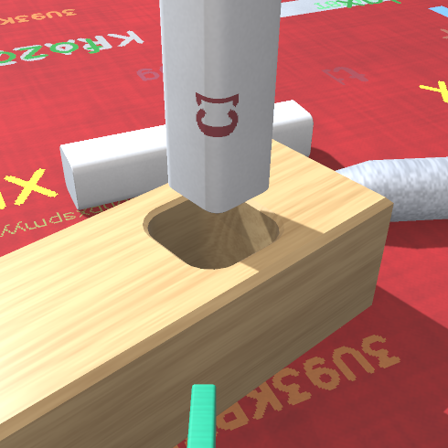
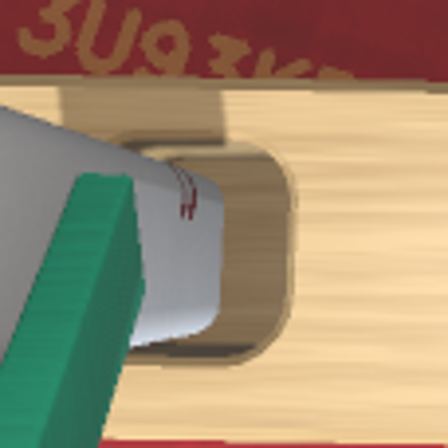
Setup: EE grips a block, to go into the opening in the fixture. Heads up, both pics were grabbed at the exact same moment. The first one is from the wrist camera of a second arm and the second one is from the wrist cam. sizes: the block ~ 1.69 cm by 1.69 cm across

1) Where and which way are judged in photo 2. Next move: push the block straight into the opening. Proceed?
Yes. It's lined up and straight, so guide it straight in.
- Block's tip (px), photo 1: (218, 185)
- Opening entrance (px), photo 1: (213, 224)
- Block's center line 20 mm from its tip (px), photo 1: (219, 96)
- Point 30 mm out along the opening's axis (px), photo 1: (213, 93)
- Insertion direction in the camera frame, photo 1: [-0.01, 0.77, 0.64]
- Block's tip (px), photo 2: (144, 253)
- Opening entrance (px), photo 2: (180, 246)
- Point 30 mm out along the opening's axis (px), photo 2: (120, 240)
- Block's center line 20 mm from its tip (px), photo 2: (99, 250)
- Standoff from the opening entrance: 8.4 mm
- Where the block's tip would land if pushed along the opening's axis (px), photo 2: (160, 254)
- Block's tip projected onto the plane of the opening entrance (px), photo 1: (218, 218)
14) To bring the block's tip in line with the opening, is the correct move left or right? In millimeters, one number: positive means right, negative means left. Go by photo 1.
-1.1
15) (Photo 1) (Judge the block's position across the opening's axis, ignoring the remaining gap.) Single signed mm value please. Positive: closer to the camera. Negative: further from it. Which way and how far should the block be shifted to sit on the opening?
2.2
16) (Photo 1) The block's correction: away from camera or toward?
Toward the camera.
